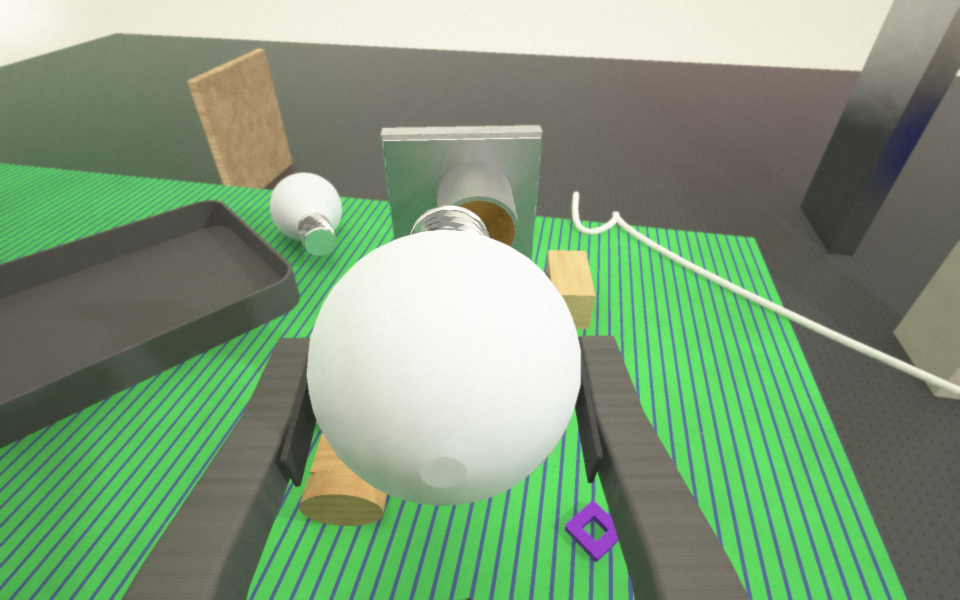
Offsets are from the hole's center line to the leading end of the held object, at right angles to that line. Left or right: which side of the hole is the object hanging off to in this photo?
left

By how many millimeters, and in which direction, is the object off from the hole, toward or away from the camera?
12.0 mm toward the camera

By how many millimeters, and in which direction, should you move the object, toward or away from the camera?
12.0 mm away from the camera

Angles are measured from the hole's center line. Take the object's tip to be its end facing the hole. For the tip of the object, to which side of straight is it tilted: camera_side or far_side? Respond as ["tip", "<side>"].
["tip", "far_side"]
